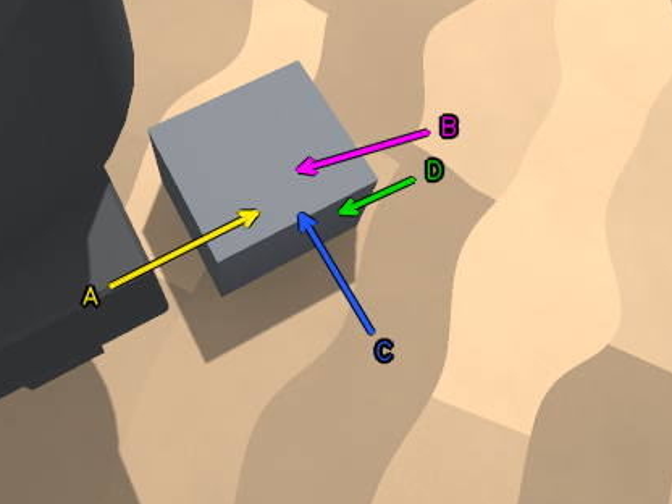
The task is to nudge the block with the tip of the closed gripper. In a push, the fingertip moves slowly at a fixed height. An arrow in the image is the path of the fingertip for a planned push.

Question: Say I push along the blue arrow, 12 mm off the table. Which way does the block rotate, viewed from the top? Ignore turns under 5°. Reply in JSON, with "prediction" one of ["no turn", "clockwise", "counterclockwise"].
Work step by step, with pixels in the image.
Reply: The push goes from (371, 332) to (301, 215).
In the image, it goes mostly up.
The center of mass is at (259, 180). Projected to the push's height, it's at (258, 188).
The push's line passes right of the center of mass.
Pushing up, right of the center of mass, turns it counterclockwise.
Answer: {"prediction": "counterclockwise"}
